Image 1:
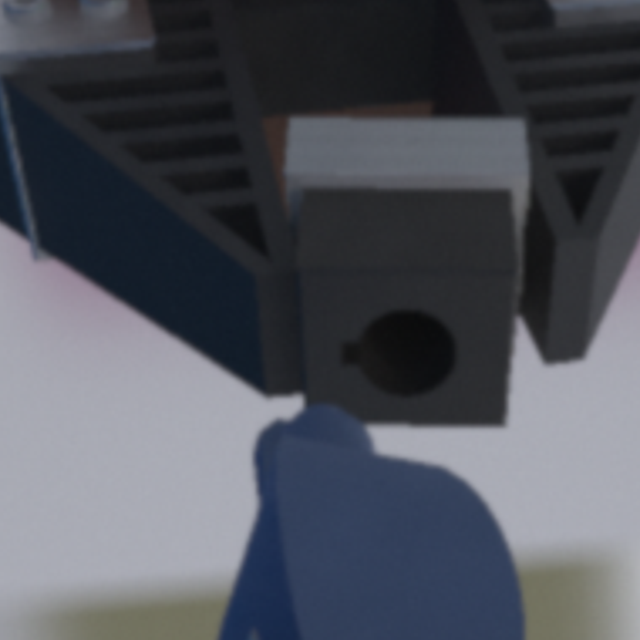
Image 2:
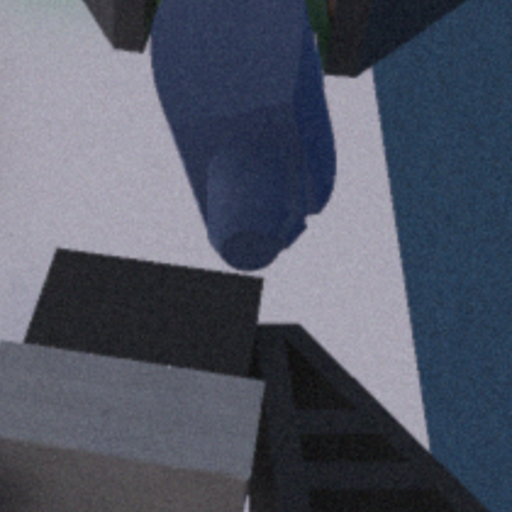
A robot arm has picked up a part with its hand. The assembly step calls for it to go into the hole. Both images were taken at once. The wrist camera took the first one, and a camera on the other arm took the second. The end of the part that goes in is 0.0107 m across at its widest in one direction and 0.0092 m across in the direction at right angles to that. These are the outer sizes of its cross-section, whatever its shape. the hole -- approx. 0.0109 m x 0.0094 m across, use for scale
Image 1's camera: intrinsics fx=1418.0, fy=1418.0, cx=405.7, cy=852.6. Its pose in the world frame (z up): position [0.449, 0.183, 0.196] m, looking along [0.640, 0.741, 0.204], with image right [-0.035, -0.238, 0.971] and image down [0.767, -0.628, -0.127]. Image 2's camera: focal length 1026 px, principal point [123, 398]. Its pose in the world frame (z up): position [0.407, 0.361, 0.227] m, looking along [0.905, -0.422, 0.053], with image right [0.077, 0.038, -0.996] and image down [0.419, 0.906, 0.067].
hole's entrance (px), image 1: [406, 354]
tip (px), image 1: [319, 433]
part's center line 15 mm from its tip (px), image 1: [338, 547]
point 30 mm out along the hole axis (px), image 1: [407, 576]
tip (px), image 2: [249, 251]
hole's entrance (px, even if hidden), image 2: [157, 320]
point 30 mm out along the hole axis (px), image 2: [203, 137]
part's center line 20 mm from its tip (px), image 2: [247, 133]
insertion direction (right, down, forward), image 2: [-0.20, 0.77, -0.61]
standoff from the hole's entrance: 11.8 mm
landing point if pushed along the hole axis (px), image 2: [234, 331]
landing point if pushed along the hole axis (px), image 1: [323, 353]

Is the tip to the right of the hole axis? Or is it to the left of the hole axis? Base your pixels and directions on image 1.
left

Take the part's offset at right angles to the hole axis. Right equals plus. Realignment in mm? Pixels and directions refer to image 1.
7.8 mm

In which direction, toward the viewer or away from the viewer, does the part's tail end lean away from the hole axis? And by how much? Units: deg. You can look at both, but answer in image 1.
1° toward

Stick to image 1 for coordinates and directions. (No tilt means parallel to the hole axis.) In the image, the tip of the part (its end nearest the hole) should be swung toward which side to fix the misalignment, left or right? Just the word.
right

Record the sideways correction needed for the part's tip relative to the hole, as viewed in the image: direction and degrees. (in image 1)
Right, 8°

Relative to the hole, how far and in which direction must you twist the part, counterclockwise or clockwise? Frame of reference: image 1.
Twist it 19° counterclockwise.
